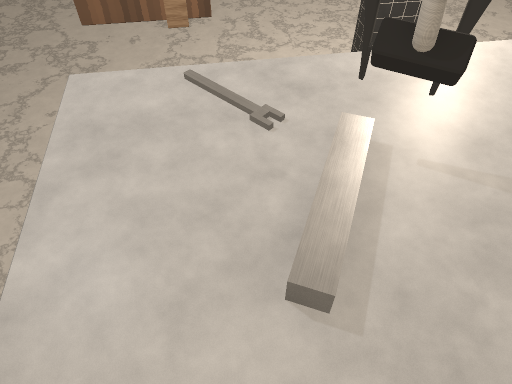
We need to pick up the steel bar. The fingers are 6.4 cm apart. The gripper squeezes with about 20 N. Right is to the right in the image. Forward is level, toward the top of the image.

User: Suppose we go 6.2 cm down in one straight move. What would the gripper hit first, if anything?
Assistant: The steel bar
